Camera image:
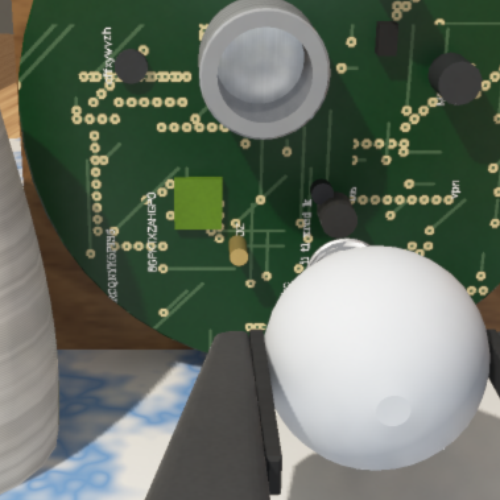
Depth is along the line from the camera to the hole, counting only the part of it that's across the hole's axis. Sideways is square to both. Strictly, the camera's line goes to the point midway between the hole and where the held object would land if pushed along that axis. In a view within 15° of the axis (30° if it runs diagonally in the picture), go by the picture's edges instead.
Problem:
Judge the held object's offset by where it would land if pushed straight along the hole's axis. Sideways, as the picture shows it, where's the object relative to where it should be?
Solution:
Too far right
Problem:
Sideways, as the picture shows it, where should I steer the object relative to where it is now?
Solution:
Further left
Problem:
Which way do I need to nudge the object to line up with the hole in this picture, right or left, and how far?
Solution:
Left, 2 mm
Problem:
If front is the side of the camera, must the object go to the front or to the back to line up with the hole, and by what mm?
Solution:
To the front, 36 mm.
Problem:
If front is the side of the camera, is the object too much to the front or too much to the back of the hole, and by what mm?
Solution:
Too much to the back, 36 mm.
